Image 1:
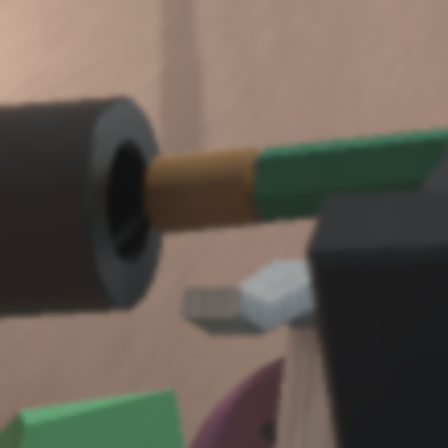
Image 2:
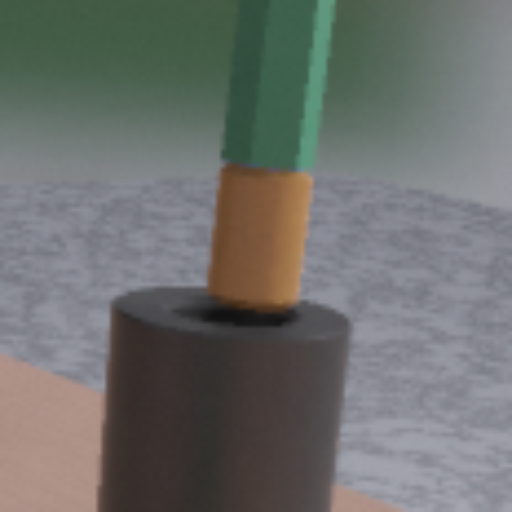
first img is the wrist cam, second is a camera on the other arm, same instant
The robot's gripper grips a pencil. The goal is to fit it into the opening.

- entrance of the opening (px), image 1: [129, 202]
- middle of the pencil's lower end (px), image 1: [153, 196]
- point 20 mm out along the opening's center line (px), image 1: [284, 192]
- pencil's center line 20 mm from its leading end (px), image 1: [303, 181]
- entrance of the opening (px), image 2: [231, 310]
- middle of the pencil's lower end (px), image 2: [250, 303]
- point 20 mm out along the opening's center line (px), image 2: [248, 127]
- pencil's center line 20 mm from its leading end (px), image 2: [273, 116]
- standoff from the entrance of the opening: 2 mm
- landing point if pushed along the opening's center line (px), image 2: [249, 318]
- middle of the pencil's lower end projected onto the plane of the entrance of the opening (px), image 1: [141, 197]
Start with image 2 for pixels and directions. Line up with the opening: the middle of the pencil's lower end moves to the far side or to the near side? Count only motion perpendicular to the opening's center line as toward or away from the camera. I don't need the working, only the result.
far side
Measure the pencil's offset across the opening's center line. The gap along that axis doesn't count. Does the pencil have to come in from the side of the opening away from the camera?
No
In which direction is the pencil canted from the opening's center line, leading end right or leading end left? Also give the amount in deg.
1° left
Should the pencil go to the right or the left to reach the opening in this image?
The left
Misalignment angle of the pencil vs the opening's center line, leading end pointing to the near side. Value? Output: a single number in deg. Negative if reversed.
2
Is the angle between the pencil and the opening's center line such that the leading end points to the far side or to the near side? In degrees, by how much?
2° to the near side
